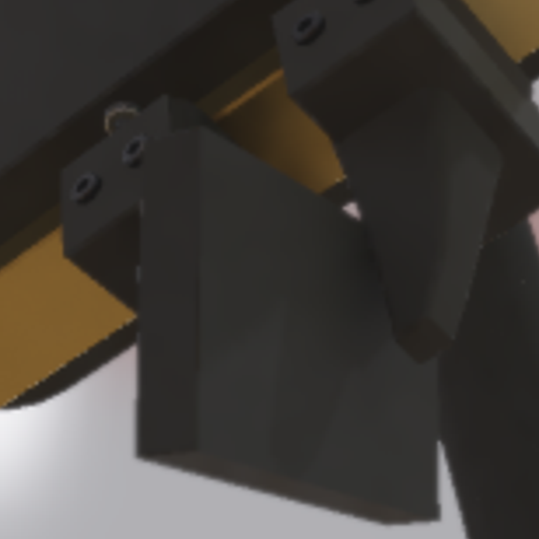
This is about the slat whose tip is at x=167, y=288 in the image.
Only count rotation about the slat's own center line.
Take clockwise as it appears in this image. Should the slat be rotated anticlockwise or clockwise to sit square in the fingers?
Anticlockwise

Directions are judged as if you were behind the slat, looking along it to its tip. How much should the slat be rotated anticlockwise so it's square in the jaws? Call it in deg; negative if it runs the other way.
-23

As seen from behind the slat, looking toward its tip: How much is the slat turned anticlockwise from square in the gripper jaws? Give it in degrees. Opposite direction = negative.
23

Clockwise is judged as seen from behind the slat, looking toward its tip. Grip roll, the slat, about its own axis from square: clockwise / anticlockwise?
Anticlockwise

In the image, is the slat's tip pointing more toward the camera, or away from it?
Toward
